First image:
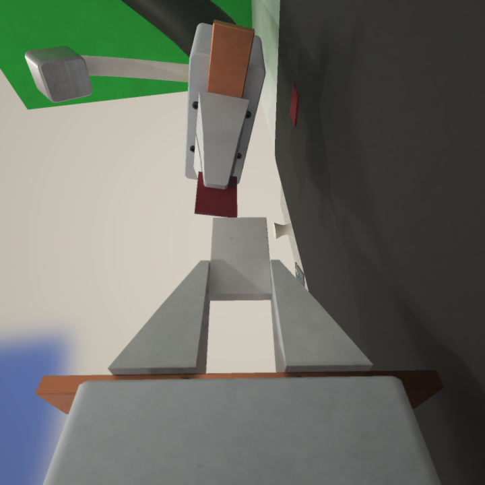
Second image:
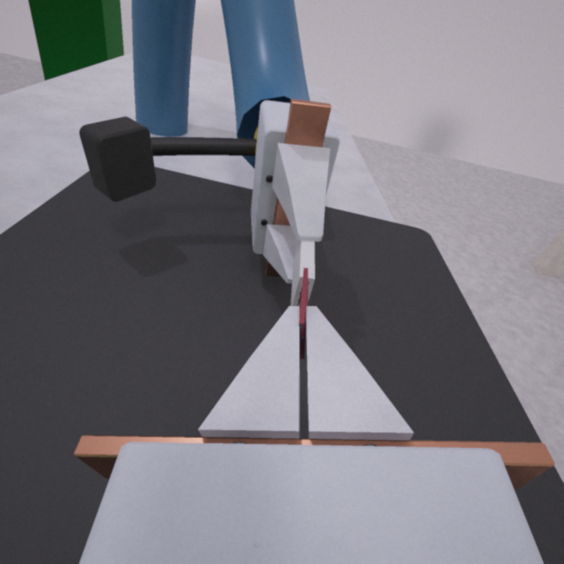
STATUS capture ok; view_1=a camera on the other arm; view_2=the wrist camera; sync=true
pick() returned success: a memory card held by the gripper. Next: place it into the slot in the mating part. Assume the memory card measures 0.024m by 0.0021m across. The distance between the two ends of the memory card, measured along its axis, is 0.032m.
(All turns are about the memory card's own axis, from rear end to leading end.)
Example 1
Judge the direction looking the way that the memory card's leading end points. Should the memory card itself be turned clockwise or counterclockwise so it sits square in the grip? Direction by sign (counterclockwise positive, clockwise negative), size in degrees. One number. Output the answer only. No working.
0.0
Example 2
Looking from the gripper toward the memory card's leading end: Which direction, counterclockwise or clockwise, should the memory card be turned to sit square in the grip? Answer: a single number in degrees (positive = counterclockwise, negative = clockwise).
0.0
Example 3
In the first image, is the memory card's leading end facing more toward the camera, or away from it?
Toward
